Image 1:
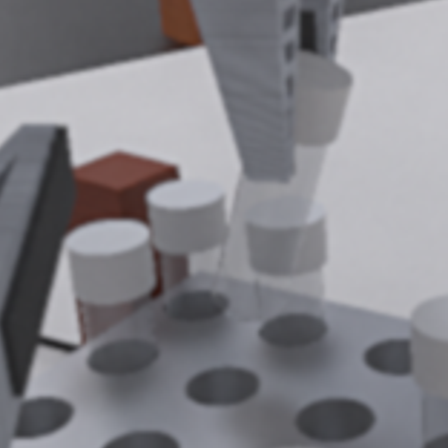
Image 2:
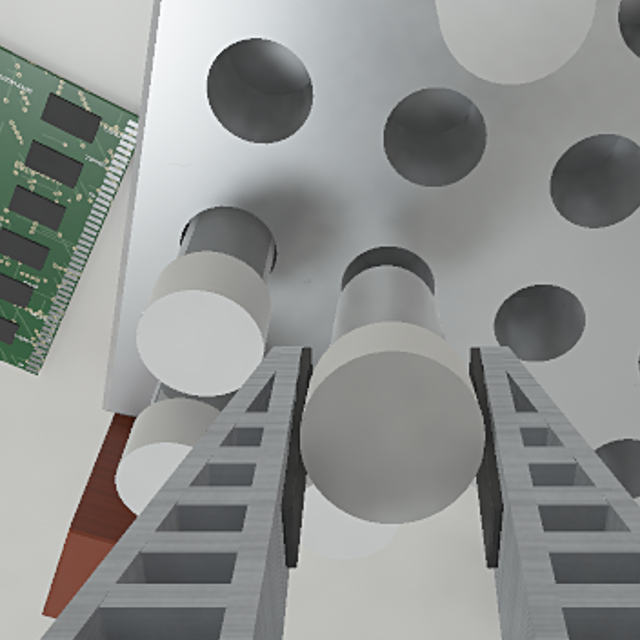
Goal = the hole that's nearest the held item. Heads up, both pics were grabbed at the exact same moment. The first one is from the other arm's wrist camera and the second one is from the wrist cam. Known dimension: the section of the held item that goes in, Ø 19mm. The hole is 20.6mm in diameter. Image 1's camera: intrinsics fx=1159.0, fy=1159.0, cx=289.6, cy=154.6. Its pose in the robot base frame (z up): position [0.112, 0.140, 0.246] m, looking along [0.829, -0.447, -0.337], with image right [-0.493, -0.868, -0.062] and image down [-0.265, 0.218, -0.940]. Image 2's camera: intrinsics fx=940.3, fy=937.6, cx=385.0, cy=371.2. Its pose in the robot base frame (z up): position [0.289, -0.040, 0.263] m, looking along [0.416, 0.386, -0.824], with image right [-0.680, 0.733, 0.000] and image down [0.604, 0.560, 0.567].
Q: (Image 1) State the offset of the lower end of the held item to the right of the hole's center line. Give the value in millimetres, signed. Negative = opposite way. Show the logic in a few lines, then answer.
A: Tip at (247, 302), hole at (222, 386)
Gap along the axis ≈ 25.6 mm
Pushed straight in, it lands at (254, 388)
Its miss has a component of 31.2 px to the right
Scale that way ≈ 3.74 px/mm
Offset = 31.2 / 3.74 = 8.3 mm
Answer: 8.3

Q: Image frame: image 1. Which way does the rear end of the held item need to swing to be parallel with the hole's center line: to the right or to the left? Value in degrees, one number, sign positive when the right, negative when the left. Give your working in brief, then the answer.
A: Tip at (247, 302)
50 mm back along its center line: (290, 132)
If it were straight, that would be at (231, 119)
The difference has a component of 56.5 px to the right
At about 4.11 px/mm, that's 56.5 / 4.11 = 13.7 mm
Its rear end leans asin(13.7 / 50) = 16° that way, so its tip points to the left
Answer: -16

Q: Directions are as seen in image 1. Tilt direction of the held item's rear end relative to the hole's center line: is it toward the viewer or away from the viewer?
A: toward

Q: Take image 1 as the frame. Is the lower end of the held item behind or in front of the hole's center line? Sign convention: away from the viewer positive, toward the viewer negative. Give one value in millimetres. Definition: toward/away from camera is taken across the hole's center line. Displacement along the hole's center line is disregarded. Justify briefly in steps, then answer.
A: Image 1: tip at (247, 302), hole at (222, 386)
Image 2: tip at (386, 313), hole at (388, 288)
Let g be the gap along the axis, d the offset away from image 1's camera, and s the offset to the right in image 1
s ≈ 8.4 mm
In image 1 it looks 20.4 mm out along the axis: 0.86 g + 0.51 d - 0.01 s = 20.4
In image 2 it looks -0.3 mm across the axis (right is positive): -0.93 d - 0.38 s = -0.3
Solving: g = 25.7 mm, d = -3.1 mm
Answer: -3.1
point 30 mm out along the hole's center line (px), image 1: (213, 285)
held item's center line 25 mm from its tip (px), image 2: (388, 349)
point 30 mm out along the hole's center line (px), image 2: (388, 365)
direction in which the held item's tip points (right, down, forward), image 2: [-0.01, -0.29, 0.96]
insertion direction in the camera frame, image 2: [0.00, -0.57, 0.82]
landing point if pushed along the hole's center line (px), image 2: (386, 251)
